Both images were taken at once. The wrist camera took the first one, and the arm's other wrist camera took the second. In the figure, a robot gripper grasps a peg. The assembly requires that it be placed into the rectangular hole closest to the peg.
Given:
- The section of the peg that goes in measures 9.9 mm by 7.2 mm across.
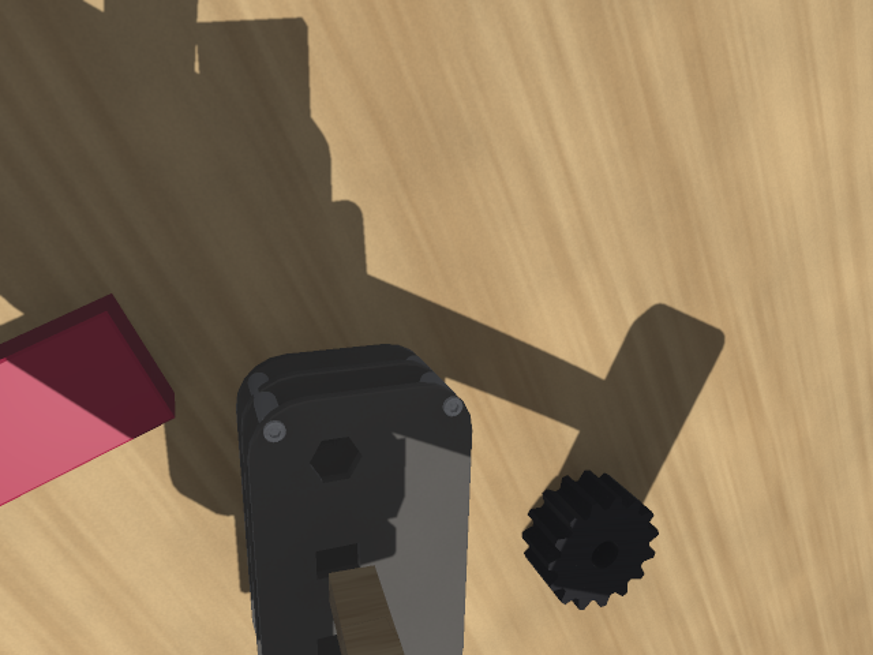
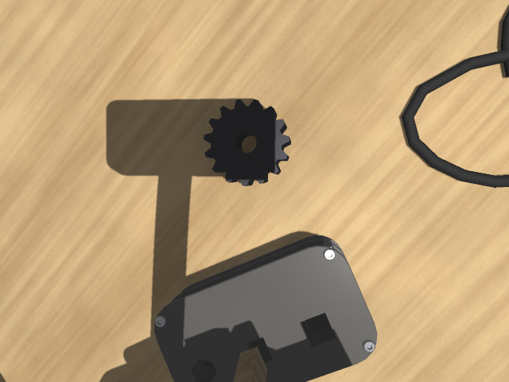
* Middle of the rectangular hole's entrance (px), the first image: (338,561)
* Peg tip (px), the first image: (351,582)
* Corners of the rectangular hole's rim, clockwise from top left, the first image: (315,551), (360,542), (360,570), (316,579)
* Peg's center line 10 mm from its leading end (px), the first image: (360,614)
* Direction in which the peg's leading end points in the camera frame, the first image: [-0.30, -0.32, 0.90]
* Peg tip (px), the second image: (253,360)
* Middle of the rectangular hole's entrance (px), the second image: (259,351)
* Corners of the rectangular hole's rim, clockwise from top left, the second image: (246,343), (263,337), (272,360), (256,366)
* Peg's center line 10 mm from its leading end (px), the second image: (251,375)
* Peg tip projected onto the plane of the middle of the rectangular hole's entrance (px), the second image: (257,350)
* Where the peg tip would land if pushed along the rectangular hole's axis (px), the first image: (342,557)
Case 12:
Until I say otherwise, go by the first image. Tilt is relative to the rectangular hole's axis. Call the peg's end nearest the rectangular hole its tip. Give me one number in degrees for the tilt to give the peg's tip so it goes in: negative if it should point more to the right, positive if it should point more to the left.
+4°
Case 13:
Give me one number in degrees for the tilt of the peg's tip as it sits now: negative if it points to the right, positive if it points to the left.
-4°
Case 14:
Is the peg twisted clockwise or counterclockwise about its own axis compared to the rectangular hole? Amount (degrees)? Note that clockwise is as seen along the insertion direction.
0°
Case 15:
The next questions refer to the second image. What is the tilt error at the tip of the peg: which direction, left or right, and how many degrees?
Left, 3°
